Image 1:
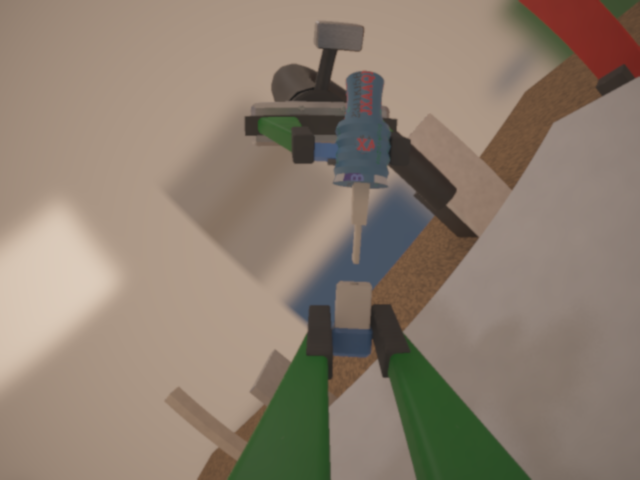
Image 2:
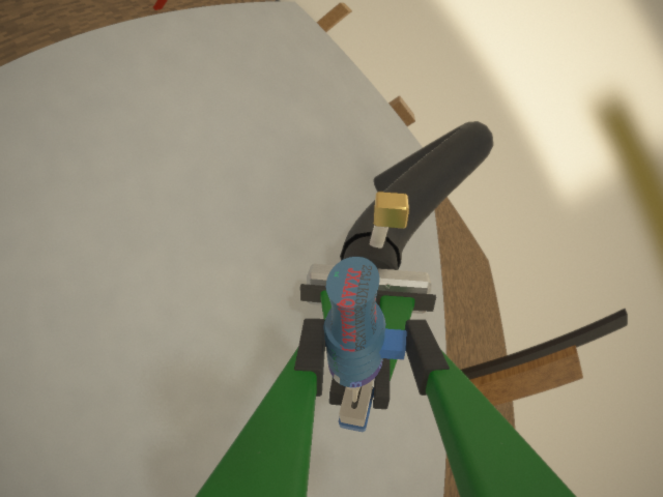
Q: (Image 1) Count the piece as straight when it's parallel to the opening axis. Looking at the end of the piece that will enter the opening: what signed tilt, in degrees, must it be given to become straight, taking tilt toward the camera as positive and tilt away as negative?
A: 8°
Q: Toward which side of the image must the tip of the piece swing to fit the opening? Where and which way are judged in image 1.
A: Right
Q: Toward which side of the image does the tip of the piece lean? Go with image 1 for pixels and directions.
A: Left
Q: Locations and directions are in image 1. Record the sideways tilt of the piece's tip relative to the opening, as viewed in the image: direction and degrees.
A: Left, 2°
